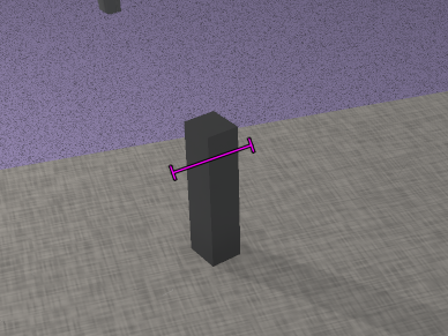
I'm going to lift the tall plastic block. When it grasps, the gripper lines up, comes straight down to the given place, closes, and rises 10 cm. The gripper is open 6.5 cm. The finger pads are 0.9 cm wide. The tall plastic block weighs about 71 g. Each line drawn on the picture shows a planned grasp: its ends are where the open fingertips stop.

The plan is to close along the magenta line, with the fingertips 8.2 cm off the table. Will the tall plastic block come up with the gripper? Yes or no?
Yes
